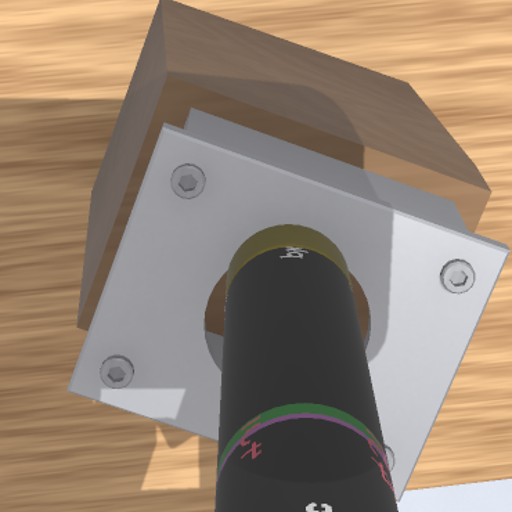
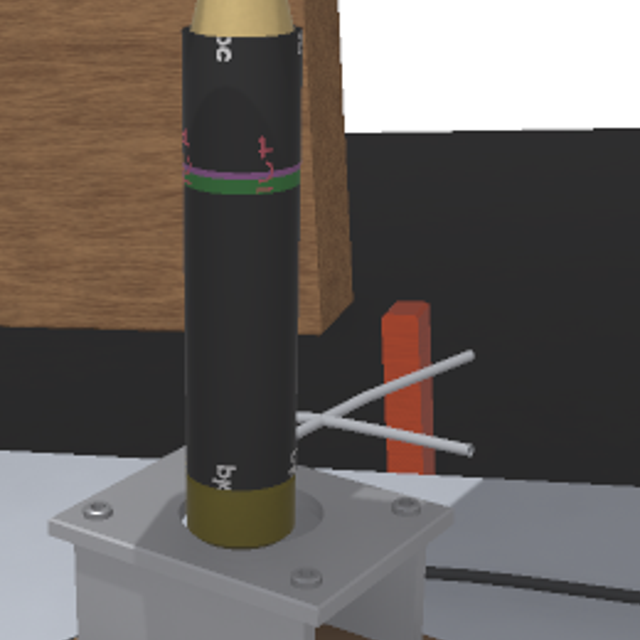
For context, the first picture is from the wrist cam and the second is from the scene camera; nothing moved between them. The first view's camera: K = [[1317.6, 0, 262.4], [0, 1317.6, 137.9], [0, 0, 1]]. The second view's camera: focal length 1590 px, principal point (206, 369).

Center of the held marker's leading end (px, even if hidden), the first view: (287, 280)
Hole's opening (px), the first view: (287, 325)
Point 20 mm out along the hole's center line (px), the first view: (292, 389)
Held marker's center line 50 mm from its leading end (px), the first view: (301, 463)
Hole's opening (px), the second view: (251, 511)
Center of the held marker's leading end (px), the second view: (240, 528)
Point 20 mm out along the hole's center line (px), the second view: (251, 390)
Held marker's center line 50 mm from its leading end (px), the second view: (241, 206)
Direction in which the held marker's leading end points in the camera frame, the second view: [0.00, 0.94, 0.35]
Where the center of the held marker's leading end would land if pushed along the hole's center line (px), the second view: (240, 529)
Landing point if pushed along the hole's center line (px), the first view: (287, 279)

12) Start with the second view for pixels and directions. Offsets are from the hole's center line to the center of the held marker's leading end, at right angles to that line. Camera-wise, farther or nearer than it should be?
Nearer

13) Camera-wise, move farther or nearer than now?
Farther

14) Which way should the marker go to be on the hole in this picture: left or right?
right

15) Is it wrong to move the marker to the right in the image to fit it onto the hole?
No

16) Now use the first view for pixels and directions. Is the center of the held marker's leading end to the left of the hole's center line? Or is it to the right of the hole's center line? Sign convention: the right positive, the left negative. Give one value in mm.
0.5
